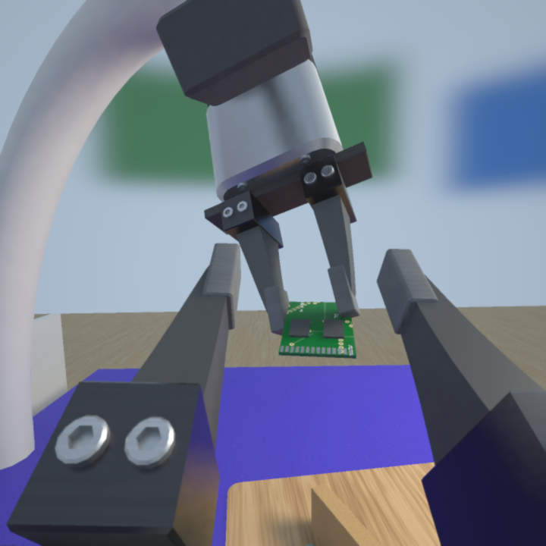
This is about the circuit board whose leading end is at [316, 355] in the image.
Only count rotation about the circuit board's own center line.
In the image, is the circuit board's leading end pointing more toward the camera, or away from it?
toward
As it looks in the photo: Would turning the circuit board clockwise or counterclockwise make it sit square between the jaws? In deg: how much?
counterclockwise, 19.6°
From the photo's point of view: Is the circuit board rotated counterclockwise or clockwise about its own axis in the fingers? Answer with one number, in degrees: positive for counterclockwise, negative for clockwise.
-19.6
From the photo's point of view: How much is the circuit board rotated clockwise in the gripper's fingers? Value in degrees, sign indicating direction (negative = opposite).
19.6
